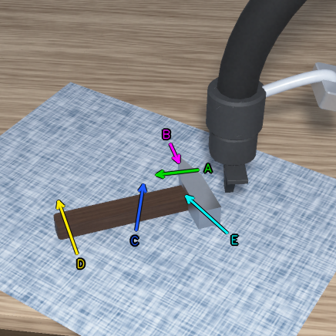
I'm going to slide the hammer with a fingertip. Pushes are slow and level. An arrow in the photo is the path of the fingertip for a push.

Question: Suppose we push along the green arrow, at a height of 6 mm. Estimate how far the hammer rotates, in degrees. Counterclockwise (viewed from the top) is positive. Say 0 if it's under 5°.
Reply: 30

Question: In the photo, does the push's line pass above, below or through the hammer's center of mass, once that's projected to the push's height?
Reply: Above it

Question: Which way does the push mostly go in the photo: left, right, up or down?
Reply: left
